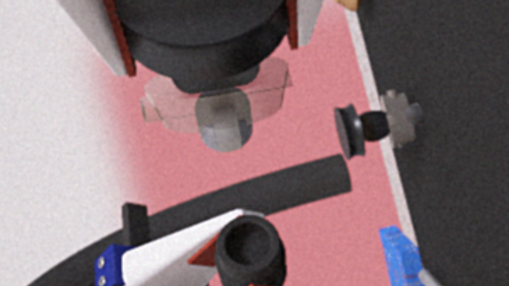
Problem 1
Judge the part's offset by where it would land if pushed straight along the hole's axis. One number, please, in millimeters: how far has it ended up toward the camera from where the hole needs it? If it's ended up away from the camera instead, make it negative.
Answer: -4.9 mm

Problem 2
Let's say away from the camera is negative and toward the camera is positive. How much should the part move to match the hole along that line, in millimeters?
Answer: +4.9 mm

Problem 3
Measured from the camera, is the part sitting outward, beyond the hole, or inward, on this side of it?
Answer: Outward
